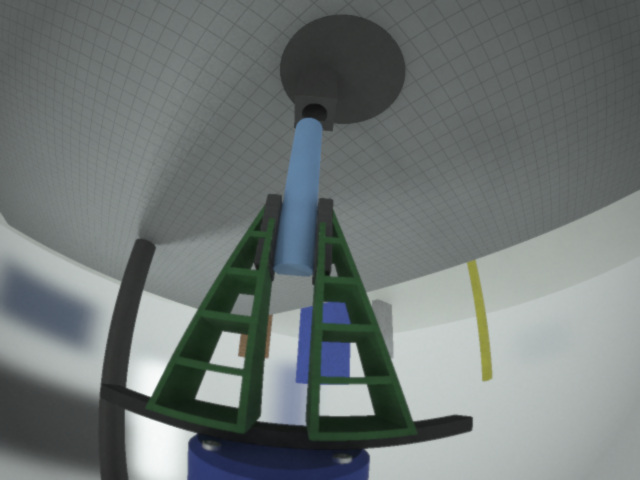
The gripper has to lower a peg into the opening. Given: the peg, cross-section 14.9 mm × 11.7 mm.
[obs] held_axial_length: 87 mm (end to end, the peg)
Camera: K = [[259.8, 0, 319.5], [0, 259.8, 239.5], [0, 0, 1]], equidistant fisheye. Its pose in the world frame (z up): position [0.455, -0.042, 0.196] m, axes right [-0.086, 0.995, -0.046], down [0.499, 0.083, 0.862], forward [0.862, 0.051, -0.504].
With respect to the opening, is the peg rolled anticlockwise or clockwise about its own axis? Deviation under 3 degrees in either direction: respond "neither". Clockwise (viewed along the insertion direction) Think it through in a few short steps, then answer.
Across its tip, its midline runs from (296, 127) to (322, 129)
Matched to the opening, that would run from (296, 127) to (322, 129)
So it's rolled about 0°
Final answer: neither
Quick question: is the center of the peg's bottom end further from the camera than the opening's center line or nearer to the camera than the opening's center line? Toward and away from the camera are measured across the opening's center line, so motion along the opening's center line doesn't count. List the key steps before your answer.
Tip at (309, 128), opening at (314, 114)
Gap along the axis ≈ 18.6 mm
Pushed straight in, it lands at (311, 111)
Its miss has a component of 2.0 px nearer to the camera
Scale that way ≈ 1.32 px/mm
Offset = 2.0 / 1.32 = 1.5 mm
Final answer: Nearer
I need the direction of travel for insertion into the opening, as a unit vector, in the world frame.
[0.00, 0.00, -1.00]
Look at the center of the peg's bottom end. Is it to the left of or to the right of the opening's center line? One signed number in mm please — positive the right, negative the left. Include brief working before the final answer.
Tip at (309, 128), opening at (314, 114)
Gap along the axis ≈ 18.6 mm
Pushed straight in, it lands at (311, 111)
Its miss has a component of 3.5 px to the left
Scale that way ≈ 1.61 px/mm
Offset = 3.5 / 1.61 = 2.2 mm
Final answer: -2.2
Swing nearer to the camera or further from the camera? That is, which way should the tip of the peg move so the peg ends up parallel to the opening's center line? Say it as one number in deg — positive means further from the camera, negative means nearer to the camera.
0
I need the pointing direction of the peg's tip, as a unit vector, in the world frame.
[0.00, 0.00, -1.00]
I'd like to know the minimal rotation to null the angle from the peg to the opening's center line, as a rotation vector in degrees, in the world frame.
[0, 0, 0]
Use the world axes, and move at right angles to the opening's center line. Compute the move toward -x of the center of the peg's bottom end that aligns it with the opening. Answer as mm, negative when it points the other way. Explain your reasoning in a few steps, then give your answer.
Move to the right ≈ 2.2 mm, along [0.04, 1.00, 0.00]
Move further from the camera ≈ 1.5 mm, along [1.00, -0.04, 0.00]
x: 2.2 × 0.04 + 1.5 × 1.0 = 1.6 mm
Final answer: -1.6
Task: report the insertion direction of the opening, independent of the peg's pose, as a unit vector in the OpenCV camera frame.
[0.05, -0.86, 0.50]
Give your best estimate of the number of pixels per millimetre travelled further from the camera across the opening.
1.3
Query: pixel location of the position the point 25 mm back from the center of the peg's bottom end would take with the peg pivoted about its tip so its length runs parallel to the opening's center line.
(305, 156)
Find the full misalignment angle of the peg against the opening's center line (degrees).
0
